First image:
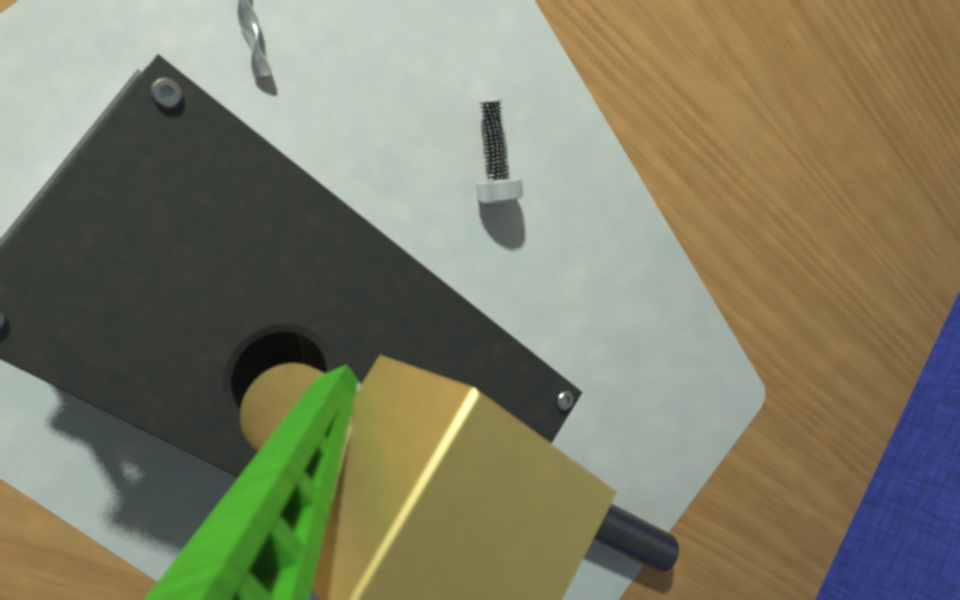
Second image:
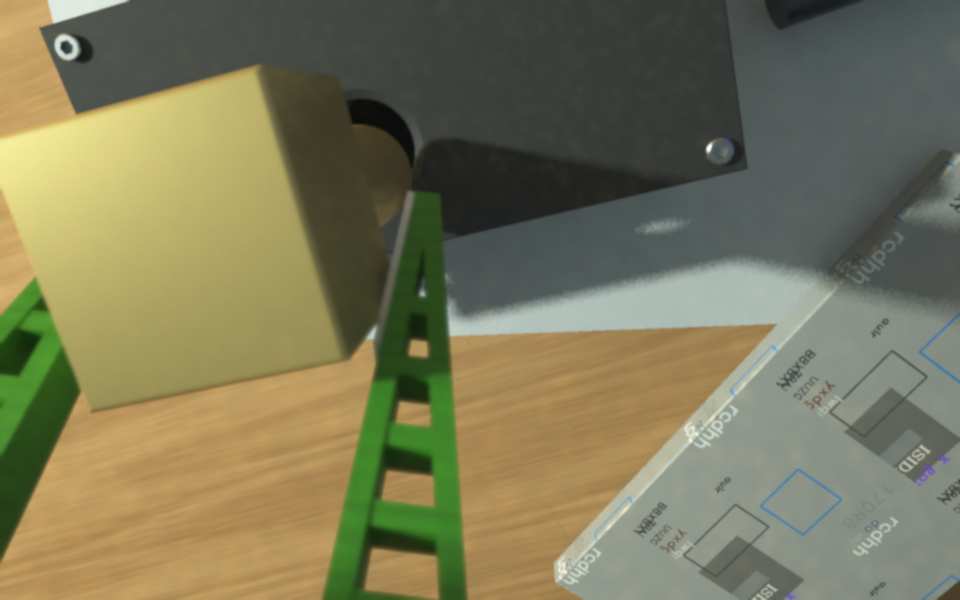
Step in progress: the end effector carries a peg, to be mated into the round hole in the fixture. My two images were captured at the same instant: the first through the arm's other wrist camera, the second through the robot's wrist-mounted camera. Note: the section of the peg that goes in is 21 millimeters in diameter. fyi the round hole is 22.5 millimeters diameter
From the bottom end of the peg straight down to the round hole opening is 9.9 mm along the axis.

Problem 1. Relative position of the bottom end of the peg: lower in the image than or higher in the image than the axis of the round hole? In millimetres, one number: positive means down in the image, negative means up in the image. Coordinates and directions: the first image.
3.8

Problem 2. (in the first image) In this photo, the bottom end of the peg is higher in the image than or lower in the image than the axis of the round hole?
Lower

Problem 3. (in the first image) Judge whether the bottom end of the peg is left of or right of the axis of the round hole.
Left

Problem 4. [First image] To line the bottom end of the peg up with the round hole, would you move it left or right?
Right

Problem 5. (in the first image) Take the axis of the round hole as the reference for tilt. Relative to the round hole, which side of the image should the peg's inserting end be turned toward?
Right

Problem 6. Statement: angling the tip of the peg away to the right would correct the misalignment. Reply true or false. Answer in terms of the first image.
true

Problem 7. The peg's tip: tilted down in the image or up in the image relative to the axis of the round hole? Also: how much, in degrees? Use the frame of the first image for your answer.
Down, 4°
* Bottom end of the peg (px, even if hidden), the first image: (286, 409)
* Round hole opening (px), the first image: (282, 379)
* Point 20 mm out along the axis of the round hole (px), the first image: (308, 404)
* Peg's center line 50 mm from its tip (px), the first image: (385, 475)
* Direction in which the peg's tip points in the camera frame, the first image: [-0.54, -0.08, 0.83]
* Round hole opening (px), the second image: (364, 151)
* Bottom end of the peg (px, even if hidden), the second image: (364, 176)
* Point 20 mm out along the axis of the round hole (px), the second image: (342, 165)
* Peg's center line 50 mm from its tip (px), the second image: (279, 209)
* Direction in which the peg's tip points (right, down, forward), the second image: [0.08, -0.26, 0.96]
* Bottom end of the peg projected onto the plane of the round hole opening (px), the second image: (373, 168)
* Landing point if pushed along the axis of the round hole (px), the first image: (274, 396)
